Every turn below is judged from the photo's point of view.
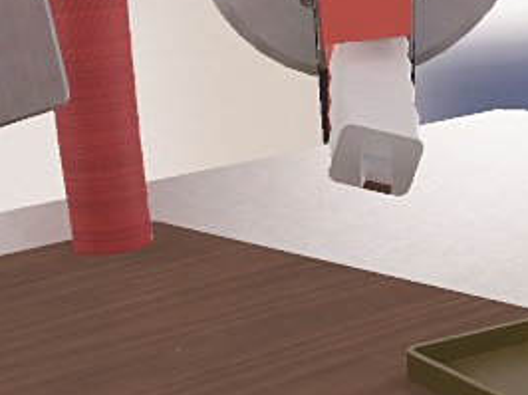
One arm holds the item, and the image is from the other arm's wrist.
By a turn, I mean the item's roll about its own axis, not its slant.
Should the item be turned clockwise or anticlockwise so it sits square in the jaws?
Anticlockwise
